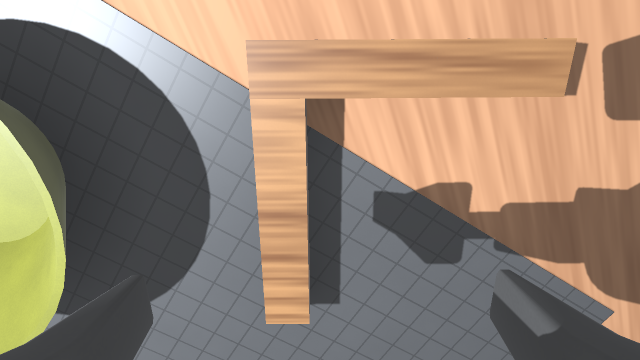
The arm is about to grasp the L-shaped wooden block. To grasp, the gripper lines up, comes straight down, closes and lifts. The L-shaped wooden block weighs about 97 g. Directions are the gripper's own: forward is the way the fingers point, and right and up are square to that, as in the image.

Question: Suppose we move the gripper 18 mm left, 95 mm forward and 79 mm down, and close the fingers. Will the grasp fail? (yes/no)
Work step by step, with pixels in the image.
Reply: Open fingertips: (209, 302) and (373, 300)
Their height above the table: 9 mm
Way in: clear.
The fingers overlap it by 15 mm from their tips.
Width at the pads: 24 mm
Once gripped, the pads press on it head-on.
Weight: about 97 g
Center of mass: (343, 141), 104 mm horizontally from the middle of where it's gripped
The pads can hold that.
Answer: no

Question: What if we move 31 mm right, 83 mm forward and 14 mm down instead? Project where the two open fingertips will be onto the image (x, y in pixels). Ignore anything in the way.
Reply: (283, 214) and (477, 211)

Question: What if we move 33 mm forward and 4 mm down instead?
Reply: (188, 250) and (452, 246)

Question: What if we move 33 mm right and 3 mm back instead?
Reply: (262, 304) and (615, 298)

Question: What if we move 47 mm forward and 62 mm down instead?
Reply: (215, 341) and (428, 338)

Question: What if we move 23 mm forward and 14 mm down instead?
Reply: (183, 289) and (458, 285)

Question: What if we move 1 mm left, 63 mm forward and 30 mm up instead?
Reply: (198, 141) and (435, 137)
